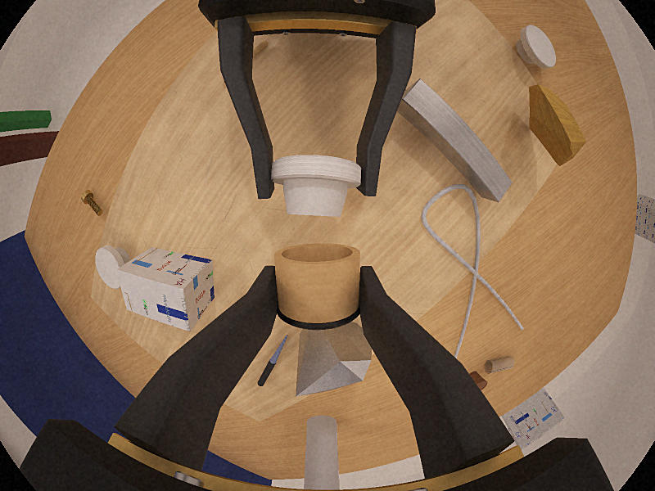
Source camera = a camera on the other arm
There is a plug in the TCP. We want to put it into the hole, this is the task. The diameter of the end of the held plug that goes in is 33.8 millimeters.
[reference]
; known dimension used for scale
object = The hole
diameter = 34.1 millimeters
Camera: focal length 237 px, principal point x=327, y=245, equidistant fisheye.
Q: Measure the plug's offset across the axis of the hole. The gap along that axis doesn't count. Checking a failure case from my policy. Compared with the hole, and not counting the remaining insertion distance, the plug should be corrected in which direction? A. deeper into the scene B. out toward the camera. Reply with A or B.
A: B
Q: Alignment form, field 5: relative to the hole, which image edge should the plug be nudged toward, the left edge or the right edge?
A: Right edge
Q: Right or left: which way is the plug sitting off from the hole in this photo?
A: left
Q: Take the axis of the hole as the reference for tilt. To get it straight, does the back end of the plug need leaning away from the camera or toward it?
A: Toward the camera
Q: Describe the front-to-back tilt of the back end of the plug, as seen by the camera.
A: Leaning away from the camera
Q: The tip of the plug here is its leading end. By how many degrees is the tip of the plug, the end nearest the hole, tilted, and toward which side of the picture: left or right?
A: 5° to the left
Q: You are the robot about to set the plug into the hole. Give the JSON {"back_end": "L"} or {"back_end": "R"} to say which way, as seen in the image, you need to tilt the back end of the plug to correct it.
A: {"back_end": "L"}
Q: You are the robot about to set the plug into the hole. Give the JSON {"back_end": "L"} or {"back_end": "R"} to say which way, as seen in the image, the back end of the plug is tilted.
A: {"back_end": "R"}
